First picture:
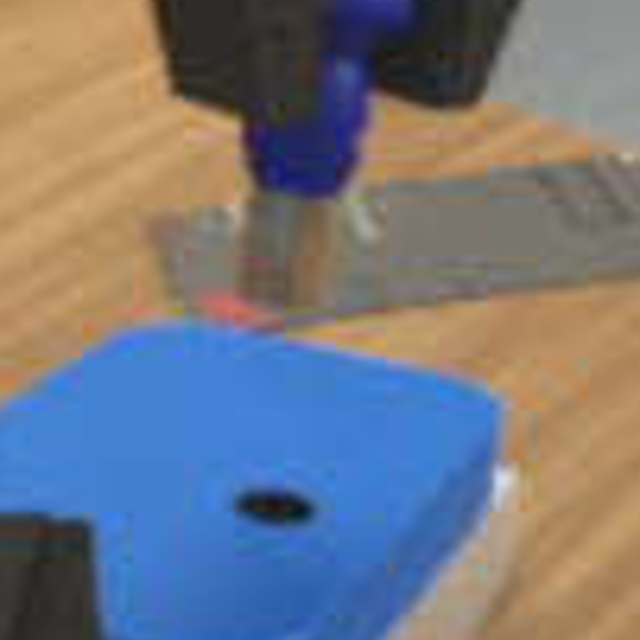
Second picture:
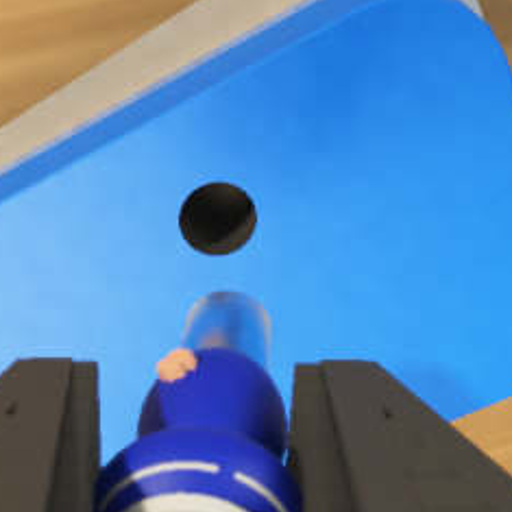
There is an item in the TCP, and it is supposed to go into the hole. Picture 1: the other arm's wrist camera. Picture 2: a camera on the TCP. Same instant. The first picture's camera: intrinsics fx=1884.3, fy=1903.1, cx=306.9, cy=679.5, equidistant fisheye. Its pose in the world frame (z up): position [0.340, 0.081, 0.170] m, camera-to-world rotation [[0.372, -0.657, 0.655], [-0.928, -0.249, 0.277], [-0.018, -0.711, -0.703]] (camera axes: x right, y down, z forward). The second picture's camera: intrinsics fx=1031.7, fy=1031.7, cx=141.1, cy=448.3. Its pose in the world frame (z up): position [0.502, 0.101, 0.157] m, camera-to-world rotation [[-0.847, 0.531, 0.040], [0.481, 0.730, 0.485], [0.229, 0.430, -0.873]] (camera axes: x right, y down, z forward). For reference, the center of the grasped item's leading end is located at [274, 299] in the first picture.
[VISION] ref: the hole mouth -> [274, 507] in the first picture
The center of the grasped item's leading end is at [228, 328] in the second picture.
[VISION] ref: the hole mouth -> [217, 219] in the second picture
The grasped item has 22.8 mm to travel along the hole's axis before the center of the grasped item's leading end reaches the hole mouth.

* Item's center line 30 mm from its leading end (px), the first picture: [324, 15]
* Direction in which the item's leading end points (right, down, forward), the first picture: [-0.17, 0.90, 0.40]
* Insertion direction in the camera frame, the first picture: [-0.09, 0.87, 0.49]
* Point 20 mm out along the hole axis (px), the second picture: [224, 294]
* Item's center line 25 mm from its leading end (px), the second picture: [205, 473]
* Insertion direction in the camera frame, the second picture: [0.02, -0.56, 0.83]
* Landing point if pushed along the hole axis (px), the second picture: [220, 239]
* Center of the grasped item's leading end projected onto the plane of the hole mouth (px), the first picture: [257, 499]
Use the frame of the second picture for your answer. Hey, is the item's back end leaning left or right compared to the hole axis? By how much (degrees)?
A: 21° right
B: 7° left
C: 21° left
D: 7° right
B
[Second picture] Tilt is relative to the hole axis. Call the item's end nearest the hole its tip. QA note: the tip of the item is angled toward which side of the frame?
Right
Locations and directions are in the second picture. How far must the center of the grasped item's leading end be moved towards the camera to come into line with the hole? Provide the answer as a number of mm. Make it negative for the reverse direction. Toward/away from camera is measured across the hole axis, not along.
3
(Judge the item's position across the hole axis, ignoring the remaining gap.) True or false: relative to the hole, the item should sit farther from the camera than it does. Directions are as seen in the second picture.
False
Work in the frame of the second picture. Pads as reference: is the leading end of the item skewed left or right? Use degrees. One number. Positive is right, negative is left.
7
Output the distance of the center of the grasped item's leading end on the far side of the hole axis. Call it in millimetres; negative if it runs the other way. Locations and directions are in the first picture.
2
